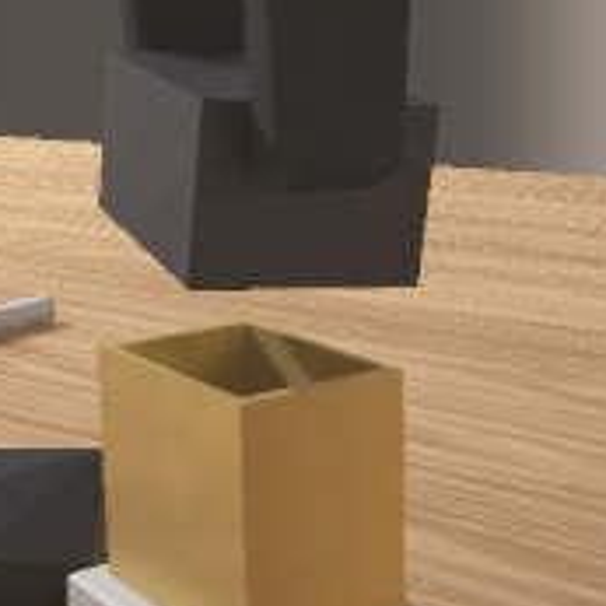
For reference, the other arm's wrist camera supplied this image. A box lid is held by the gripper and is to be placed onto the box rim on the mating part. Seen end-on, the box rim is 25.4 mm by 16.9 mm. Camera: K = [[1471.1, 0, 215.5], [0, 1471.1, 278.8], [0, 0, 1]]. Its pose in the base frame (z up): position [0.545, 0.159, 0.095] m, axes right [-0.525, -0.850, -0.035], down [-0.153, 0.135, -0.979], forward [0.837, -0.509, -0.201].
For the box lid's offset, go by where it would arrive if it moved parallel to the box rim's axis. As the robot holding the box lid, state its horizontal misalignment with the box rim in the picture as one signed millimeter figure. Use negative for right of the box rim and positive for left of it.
-0.7 mm

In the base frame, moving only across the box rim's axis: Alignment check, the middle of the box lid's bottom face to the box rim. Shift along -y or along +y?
+y

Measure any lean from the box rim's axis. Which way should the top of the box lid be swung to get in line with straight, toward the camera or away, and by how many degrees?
Away from the camera, 3.5°

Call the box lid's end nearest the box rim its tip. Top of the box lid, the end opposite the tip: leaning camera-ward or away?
Camera-ward

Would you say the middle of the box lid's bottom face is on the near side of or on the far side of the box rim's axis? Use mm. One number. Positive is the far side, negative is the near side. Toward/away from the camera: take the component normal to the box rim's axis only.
8.9

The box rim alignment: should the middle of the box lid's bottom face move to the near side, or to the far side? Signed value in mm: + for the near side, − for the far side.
8.9

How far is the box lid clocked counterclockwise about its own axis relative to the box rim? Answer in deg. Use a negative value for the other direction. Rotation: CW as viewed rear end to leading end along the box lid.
-12.9

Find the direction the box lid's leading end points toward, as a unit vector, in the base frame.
[0.11, 0.07, -0.99]

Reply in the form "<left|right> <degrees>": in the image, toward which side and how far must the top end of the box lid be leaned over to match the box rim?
left 6.7

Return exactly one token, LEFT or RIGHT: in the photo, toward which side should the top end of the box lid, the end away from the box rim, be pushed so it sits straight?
LEFT

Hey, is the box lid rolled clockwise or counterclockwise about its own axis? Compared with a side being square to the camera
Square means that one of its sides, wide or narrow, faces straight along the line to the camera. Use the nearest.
counterclockwise

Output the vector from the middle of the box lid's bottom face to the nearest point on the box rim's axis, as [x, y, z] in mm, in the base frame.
[-7.1, 5.3, 0.0]

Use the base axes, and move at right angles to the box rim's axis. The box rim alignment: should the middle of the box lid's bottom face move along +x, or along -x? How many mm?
7.1 mm -x
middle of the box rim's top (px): [242, 356]
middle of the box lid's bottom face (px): [246, 246]
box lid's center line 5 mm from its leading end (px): [251, 195]
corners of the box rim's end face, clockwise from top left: [96, 345], [245, 318], [403, 369], [239, 404]
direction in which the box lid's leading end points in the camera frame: [-0.08, 0.96, 0.26]
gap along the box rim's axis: 8.6 mm
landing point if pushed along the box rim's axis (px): [249, 333]
